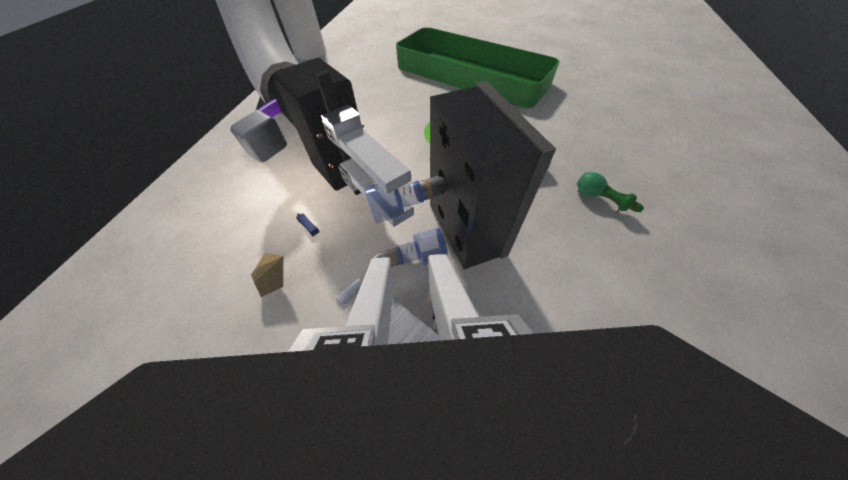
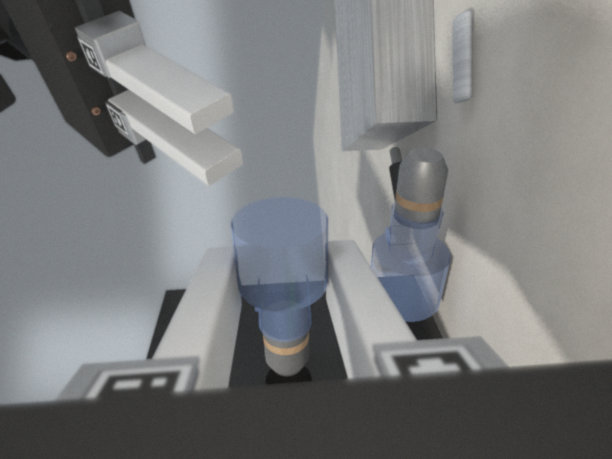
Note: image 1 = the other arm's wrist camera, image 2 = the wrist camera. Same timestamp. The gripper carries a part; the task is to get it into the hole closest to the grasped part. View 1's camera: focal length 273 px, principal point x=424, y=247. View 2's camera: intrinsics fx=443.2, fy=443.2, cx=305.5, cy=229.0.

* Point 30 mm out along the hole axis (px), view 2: x=285, y=321
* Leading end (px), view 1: x=444, y=184
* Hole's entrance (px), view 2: x=288, y=379
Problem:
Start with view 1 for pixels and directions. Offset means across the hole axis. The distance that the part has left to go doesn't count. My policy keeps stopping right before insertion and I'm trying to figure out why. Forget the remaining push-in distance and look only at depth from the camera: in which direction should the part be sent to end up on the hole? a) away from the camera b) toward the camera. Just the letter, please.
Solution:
a
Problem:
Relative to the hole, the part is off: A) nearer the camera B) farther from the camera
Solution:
A
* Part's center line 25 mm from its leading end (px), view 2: x=285, y=316
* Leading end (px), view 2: x=287, y=364
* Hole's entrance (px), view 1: x=442, y=179
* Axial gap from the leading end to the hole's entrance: 1 mm
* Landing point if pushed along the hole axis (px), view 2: x=287, y=365
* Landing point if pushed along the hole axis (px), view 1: x=445, y=184
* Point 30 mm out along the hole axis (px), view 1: x=409, y=188
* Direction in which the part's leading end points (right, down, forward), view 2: [0.01, 0.84, 0.54]
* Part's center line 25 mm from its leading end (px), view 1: x=416, y=192
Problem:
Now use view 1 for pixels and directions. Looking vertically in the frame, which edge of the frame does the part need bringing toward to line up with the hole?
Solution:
The top edge
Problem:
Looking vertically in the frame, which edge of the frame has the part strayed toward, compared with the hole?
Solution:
The bottom edge
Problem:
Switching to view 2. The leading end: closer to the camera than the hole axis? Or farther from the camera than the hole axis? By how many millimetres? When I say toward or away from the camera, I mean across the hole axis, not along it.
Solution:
7 mm farther
